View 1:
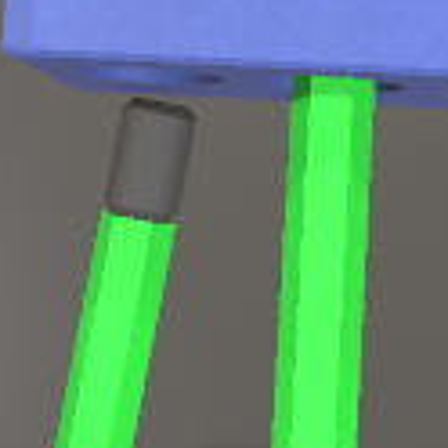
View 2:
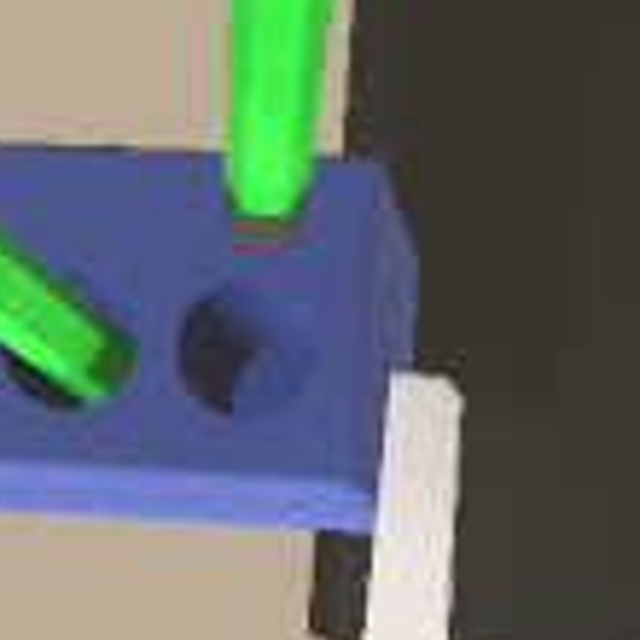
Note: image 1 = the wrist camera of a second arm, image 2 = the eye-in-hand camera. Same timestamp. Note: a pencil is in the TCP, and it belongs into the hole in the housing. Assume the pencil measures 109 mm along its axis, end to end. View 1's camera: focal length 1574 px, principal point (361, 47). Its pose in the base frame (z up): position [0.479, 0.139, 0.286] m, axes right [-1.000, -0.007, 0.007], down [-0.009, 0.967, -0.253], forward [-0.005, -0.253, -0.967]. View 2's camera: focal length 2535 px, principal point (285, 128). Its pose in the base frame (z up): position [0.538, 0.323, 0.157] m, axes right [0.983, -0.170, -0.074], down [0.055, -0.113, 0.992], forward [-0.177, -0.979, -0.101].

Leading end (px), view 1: (161, 102)
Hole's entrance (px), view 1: (153, 76)
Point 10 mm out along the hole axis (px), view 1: (145, 192)
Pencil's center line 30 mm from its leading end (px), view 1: (98, 419)
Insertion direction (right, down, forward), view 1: [0.05, -0.99, 0.13]
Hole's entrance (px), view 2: (246, 348)
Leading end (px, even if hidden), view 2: (264, 214)
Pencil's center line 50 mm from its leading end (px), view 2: (279, 13)
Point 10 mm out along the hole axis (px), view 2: (230, 330)
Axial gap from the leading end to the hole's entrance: 0.0012 m
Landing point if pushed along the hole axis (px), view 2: (265, 217)
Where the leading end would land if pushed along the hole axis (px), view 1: (162, 89)
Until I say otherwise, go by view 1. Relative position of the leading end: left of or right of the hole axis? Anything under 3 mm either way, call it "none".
none
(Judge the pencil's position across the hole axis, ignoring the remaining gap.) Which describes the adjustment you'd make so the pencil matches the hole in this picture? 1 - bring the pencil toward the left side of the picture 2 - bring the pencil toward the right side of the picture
1
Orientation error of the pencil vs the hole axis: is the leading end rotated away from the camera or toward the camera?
Toward
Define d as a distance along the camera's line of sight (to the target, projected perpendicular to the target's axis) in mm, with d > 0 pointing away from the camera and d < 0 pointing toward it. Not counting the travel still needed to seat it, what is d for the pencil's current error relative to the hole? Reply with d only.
11.5
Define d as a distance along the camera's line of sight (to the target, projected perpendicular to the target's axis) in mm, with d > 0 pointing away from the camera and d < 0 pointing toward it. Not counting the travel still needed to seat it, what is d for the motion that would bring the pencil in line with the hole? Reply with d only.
-11.5
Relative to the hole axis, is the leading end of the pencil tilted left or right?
Right
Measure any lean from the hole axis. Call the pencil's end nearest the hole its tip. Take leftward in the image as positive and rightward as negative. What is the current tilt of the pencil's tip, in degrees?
-7°
